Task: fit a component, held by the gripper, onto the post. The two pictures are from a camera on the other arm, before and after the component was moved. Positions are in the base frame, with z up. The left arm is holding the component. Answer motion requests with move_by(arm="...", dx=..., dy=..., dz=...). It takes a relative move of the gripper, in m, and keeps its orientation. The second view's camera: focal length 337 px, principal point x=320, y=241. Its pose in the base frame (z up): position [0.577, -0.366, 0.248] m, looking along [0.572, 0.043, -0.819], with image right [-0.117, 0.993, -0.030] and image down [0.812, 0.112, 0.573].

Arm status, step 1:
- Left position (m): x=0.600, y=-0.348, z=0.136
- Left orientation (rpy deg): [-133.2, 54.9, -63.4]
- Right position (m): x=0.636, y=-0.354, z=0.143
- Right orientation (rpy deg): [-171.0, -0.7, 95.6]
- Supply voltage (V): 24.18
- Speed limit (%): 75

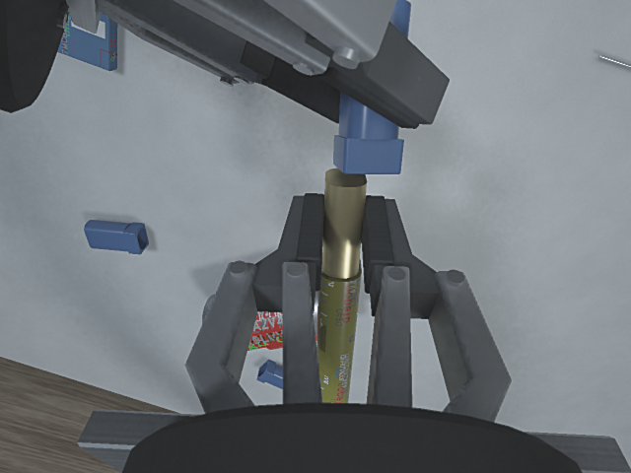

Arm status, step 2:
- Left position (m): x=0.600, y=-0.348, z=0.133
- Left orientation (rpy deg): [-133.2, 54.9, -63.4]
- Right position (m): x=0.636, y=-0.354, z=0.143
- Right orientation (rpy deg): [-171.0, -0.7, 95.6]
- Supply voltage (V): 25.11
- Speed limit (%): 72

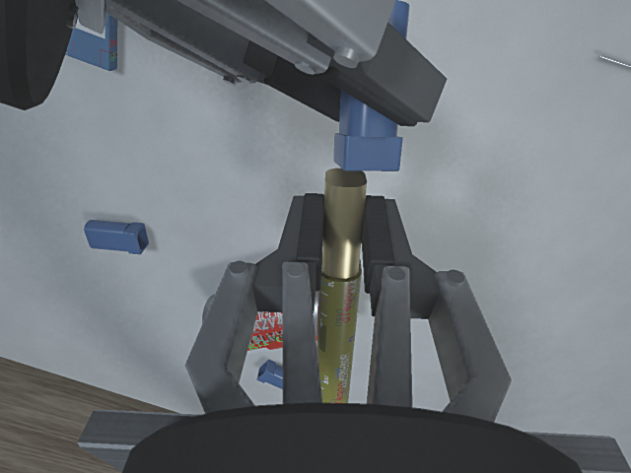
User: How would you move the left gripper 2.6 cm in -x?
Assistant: move_by(arm="left", dx=-0.026, dy=0.000, dz=0.000)

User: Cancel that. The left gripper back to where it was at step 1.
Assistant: move_by(arm="left", dx=0.000, dy=0.000, dz=0.003)

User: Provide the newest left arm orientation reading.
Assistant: [-133.2, 54.9, -63.4]
